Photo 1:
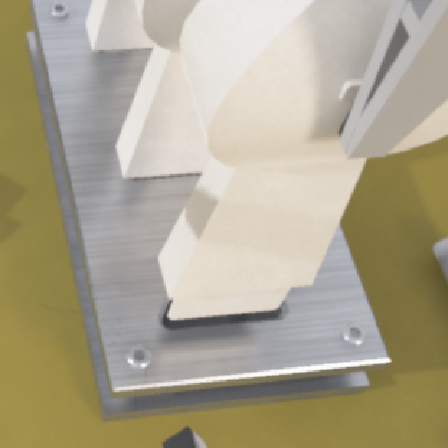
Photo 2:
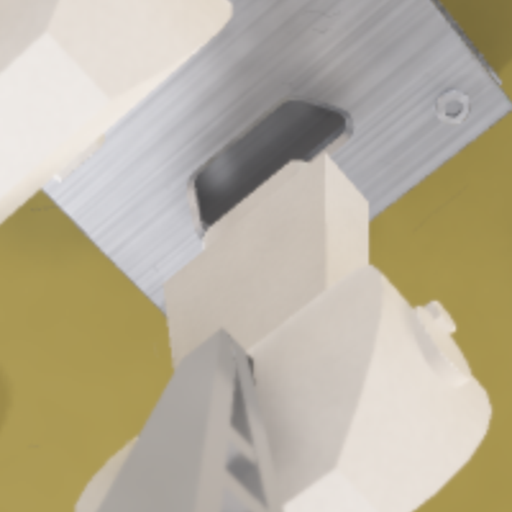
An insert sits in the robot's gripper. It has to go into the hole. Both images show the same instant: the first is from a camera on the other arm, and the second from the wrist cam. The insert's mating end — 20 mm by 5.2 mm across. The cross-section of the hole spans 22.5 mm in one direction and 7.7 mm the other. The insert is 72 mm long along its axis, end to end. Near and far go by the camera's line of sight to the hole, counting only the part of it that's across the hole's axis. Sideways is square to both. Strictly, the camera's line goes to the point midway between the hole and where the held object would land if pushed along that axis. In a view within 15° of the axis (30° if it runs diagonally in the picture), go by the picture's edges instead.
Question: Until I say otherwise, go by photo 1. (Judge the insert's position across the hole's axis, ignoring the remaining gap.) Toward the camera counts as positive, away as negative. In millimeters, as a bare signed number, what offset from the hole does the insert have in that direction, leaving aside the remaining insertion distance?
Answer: 4
